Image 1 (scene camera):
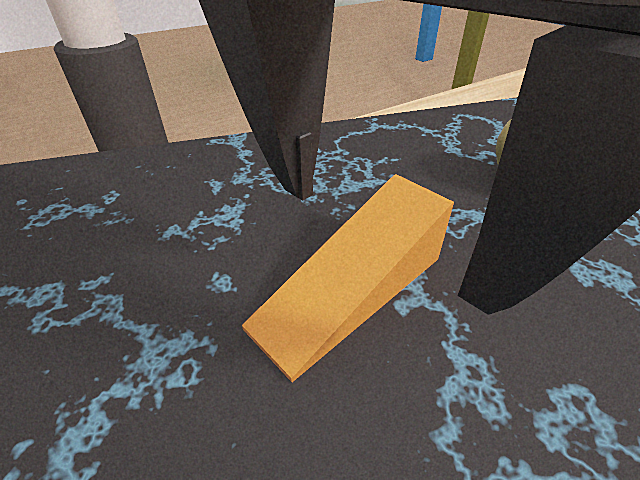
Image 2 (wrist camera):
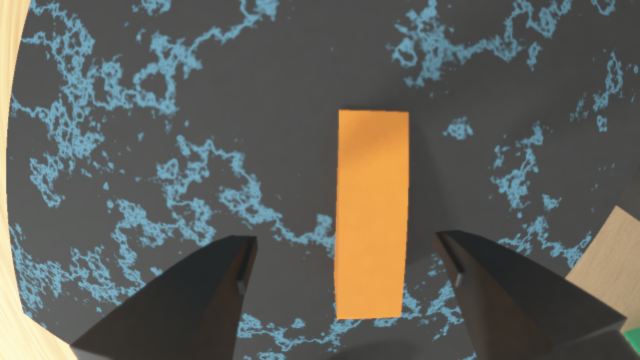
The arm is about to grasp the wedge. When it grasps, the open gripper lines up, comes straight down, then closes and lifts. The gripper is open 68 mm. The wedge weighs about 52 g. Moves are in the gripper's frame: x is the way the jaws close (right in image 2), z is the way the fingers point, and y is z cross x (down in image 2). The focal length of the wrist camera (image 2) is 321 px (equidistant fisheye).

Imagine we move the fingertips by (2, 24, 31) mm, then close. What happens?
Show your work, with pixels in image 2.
Open fingertips: (277, 249) and (411, 246)
Their height above the table: 13 mm
Way in: clear.
The fingers overlap it by 13 mm from their tips.
Width at the pads: 31 mm
Once gripped, the pads press on it head-on.
Weight: about 52 g
Center of mass: (369, 237), 6 mm horizontally from the middle of where it's gripped
The pads can hold that.
Answer: It's held firmly, and lifts cleanly.

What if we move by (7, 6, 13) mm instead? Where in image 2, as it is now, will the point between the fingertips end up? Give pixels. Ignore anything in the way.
(360, 235)

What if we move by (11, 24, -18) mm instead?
(378, 317)

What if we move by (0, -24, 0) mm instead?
(349, 183)

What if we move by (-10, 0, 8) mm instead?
(320, 230)
